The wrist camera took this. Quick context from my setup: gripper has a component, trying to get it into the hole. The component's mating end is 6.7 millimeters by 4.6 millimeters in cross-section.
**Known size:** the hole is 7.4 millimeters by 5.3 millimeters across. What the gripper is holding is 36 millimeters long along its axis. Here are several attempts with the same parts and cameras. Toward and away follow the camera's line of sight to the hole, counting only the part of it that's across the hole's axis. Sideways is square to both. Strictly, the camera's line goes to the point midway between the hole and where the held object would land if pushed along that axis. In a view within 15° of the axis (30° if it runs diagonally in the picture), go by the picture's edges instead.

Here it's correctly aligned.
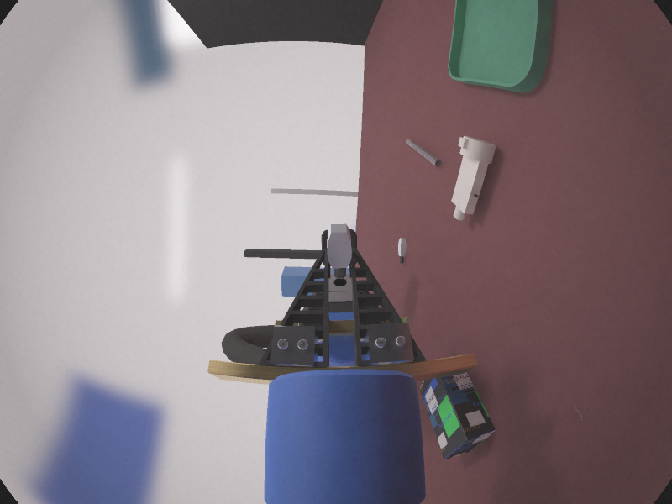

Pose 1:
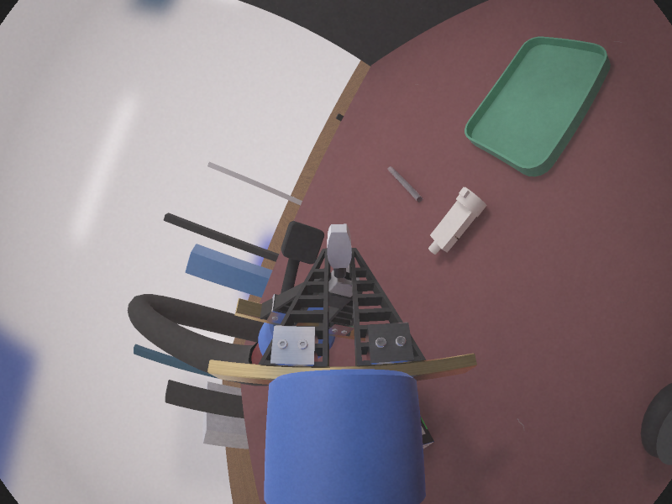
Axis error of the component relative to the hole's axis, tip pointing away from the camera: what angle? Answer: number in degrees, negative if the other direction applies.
18

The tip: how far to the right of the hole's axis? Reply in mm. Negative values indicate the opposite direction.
-4

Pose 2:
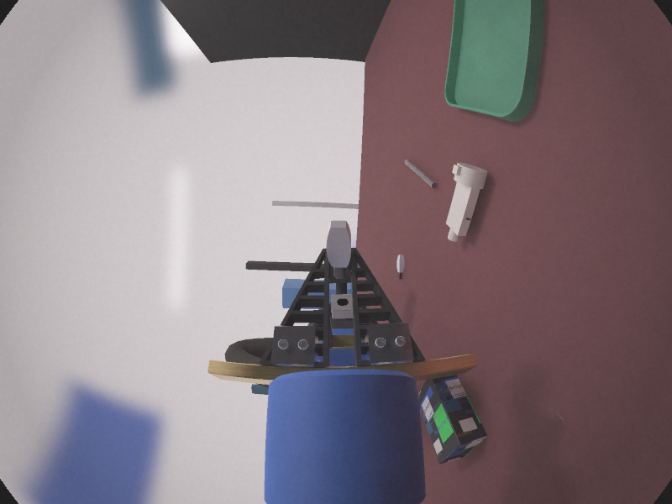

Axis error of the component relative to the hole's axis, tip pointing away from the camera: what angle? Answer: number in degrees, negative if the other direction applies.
-2

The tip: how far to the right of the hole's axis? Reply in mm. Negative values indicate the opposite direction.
-1

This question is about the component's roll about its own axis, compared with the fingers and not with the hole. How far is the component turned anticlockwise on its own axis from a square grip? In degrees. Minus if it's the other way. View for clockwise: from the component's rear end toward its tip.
-4

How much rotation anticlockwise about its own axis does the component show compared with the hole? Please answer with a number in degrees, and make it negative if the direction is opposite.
-4

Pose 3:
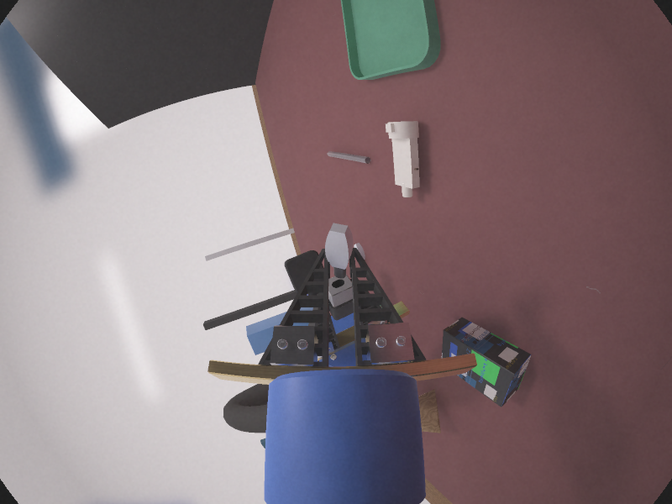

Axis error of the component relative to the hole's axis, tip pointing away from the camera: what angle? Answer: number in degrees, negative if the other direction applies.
7

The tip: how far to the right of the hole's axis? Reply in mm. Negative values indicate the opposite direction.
2

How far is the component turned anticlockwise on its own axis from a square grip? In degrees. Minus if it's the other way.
-18

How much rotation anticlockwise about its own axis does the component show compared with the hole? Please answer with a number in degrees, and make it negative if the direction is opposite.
-43

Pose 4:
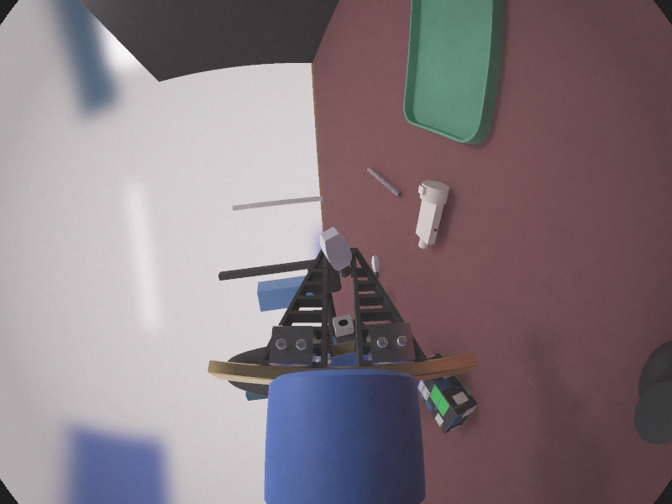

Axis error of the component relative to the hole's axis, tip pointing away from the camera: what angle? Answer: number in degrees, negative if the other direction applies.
6

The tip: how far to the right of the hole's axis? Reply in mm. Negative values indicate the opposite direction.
2

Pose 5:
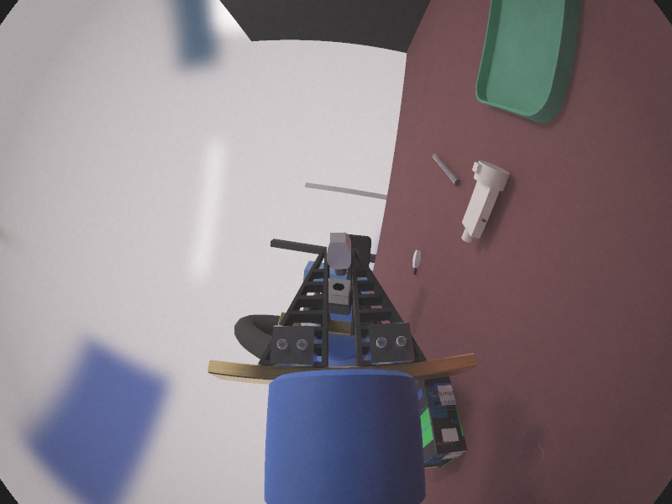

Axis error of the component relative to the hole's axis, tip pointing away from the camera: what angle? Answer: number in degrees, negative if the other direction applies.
10

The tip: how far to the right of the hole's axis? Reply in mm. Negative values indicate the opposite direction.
2

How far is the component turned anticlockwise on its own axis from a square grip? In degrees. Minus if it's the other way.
-2

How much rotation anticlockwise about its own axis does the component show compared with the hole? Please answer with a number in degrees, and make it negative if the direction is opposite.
8

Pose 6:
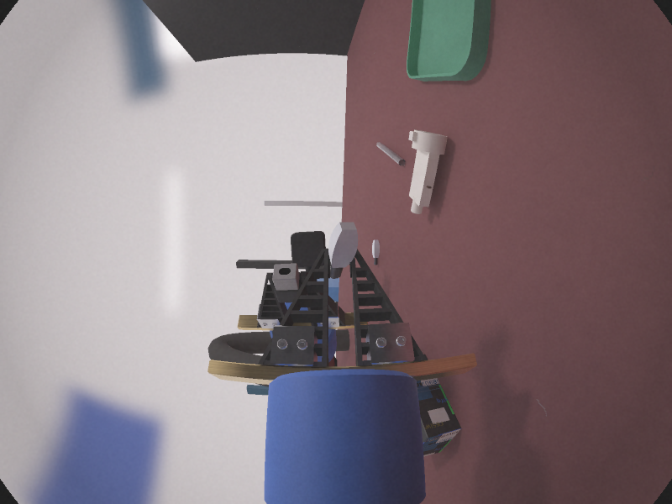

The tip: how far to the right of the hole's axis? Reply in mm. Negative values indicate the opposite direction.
28

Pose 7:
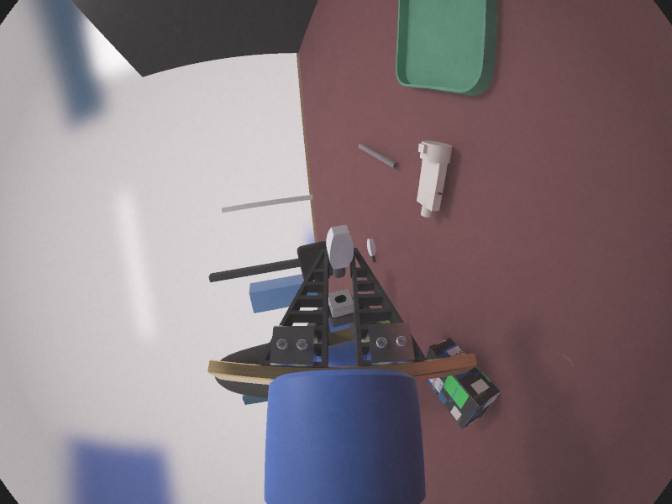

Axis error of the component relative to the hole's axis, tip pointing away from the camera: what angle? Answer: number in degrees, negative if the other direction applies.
2

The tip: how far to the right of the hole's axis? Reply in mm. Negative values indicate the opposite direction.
0

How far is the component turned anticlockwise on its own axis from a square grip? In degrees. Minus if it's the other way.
12

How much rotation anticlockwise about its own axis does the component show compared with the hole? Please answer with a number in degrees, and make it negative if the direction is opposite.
-3
